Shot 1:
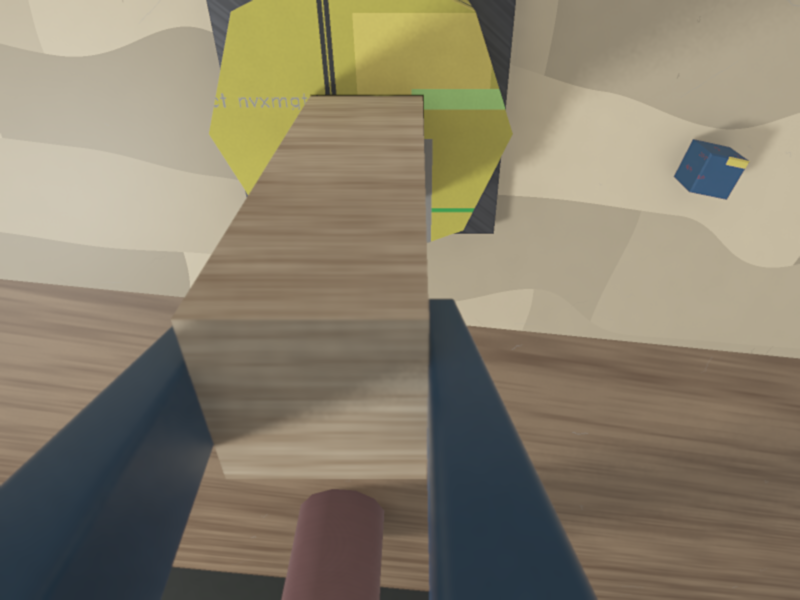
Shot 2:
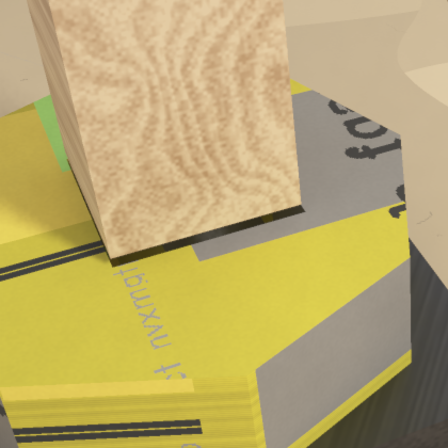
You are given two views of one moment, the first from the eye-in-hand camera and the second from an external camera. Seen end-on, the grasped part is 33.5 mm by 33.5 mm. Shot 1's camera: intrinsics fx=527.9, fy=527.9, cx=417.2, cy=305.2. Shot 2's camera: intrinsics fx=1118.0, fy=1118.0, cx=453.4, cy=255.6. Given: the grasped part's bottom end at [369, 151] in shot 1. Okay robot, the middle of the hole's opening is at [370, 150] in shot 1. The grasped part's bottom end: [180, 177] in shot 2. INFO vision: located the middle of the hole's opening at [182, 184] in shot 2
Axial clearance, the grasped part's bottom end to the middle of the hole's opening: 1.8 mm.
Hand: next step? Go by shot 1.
It's lined up and straight, so push it straight in.
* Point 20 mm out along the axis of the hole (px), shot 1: [365, 174]
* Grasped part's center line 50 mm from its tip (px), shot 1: [353, 224]
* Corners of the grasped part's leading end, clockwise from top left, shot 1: [309, 96], [422, 96], [422, 200], [321, 200]
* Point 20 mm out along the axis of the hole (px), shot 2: [166, 90]
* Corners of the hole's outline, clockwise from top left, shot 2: [66, 159], [242, 115], [305, 211], [112, 267]
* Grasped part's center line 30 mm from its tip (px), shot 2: [154, 29]
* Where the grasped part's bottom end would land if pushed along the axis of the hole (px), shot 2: [181, 185]
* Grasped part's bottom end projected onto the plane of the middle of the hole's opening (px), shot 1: [369, 149]
